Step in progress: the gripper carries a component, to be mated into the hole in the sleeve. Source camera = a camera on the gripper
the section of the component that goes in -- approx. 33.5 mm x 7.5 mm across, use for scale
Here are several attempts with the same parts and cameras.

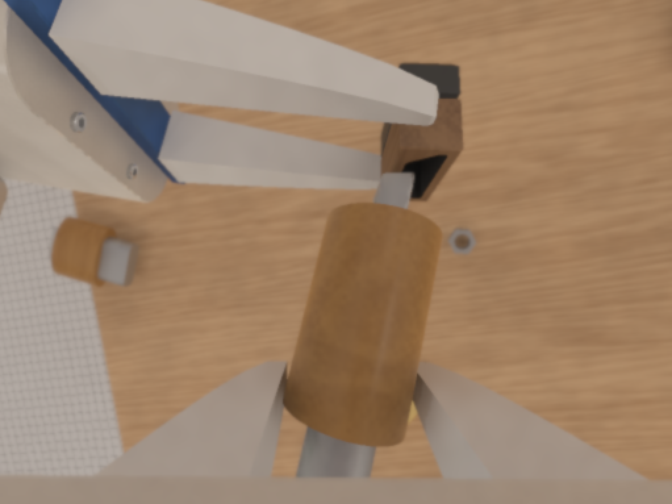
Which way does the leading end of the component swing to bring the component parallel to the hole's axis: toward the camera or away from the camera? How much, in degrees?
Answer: away, 1°

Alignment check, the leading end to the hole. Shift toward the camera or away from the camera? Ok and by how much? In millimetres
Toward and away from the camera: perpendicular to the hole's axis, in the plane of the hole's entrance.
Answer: away, 1 mm
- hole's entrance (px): [415, 179]
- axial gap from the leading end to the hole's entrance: 3 mm

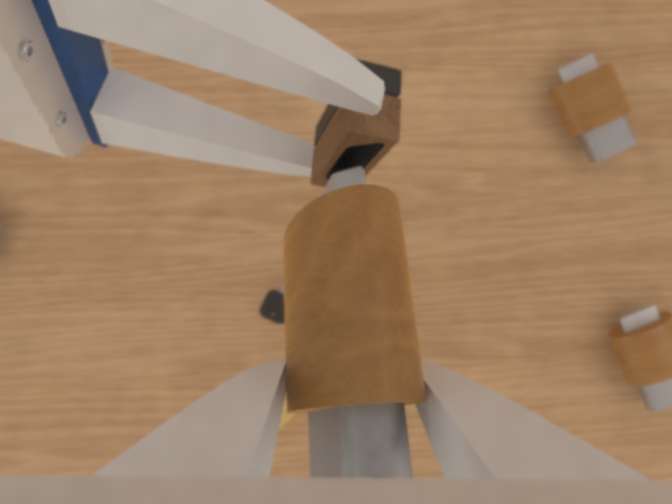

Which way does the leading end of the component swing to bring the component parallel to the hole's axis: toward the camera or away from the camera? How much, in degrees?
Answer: toward, 5°

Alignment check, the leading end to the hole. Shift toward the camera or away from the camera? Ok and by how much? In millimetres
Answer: away, 1 mm
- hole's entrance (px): [349, 165]
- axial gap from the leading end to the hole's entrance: 9 mm

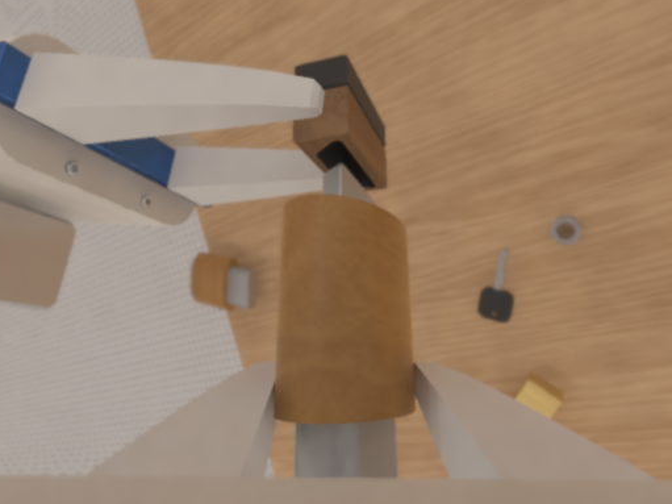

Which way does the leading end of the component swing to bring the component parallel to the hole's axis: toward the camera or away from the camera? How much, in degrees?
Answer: 0°

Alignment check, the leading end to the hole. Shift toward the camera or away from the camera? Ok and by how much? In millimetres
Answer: 0 mm
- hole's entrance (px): [345, 168]
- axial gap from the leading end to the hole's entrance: 5 mm

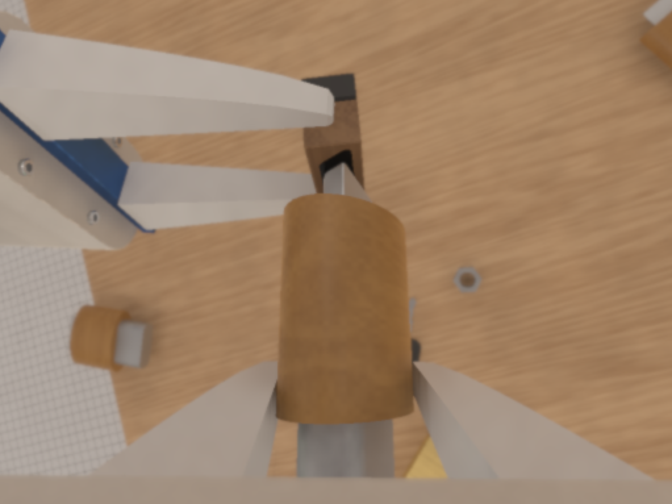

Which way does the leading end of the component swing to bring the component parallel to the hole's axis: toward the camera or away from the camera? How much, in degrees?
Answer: away, 7°

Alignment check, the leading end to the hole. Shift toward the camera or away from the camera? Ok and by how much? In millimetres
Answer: away, 3 mm
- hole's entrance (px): [339, 183]
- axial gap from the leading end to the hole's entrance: 3 mm
